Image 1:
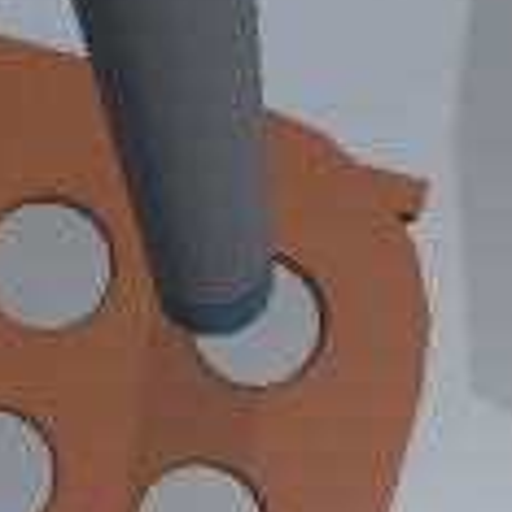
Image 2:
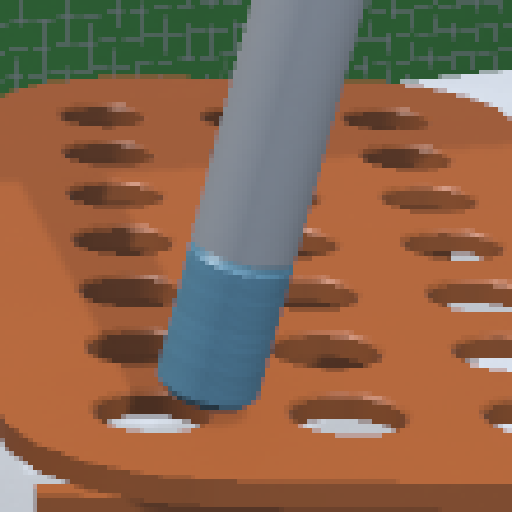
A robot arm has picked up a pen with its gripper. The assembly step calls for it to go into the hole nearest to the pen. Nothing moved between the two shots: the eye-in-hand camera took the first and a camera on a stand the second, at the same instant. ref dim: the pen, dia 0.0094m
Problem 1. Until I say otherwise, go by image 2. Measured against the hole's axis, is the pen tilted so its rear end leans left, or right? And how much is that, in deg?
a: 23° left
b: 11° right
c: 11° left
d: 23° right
b

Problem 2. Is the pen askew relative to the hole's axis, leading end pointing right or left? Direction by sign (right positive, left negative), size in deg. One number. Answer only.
-11

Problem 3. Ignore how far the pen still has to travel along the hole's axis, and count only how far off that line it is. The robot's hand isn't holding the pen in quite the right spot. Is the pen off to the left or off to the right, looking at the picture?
It's off to the right.

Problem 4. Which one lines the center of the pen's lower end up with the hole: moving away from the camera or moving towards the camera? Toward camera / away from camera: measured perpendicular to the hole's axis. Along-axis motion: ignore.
away

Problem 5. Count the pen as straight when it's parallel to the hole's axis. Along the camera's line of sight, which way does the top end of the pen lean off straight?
Toward the camera

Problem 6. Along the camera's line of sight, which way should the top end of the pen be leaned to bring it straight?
Away from the camera
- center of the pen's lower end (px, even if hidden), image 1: x=214, y=282
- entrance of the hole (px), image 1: x=258, y=320
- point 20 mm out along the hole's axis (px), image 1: x=299, y=292
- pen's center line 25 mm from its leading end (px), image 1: x=201, y=203
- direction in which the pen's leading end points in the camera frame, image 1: [0.17, 0.09, 0.98]
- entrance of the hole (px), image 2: x=153, y=410
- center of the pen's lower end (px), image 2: x=204, y=393
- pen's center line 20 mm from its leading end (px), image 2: x=259, y=187
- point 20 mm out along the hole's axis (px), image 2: x=161, y=197
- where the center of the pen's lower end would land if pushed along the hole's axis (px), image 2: x=203, y=417
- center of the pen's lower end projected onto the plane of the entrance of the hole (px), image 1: x=210, y=285
